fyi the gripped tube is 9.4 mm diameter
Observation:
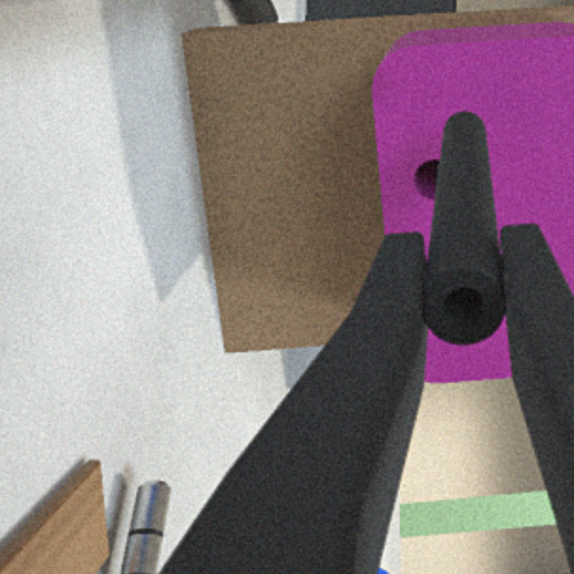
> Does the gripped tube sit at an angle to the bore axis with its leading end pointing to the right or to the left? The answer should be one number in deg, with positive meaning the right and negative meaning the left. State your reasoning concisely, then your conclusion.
Leading end at (464, 132)
50 mm back along its center line: (464, 196)
If it were straight, that would be at (465, 206)
The difference has a component of 1.8 px to the left
At about 6.25 px/mm, that's 1.8 / 6.25 = 0.3 mm
Its rear end leans asin(0.3 / 50) = 0° that way
Answer: 0
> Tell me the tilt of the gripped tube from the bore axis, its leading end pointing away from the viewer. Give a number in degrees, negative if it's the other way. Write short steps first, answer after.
If it were straight, the gripped tube would be seen about 14° from end-on
It's seen about 12° from end-on
Its rear end leans 14 - 12 = 2° toward the viewer, so its leading end points away from the viewer
Answer: 2
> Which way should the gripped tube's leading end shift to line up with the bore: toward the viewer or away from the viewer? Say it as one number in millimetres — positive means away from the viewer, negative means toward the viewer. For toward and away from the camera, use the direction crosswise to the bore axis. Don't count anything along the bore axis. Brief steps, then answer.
Leading end at (464, 132), bore at (434, 179)
Gap along the axis ≈ 10.4 mm
Pushed straight in, it lands at (464, 121)
Its miss has a component of 59.9 px toward the viewer
Scale that way ≈ 4.16 px/mm
Offset = 59.9 / 4.16 = 14.4 mm
Answer: 14.4
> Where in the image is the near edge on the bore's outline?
(435, 159)
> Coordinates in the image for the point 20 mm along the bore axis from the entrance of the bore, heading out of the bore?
(431, 207)
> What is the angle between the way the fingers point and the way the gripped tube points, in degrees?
6
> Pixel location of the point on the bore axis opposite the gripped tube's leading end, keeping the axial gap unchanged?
(433, 193)
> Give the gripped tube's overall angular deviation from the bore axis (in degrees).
2
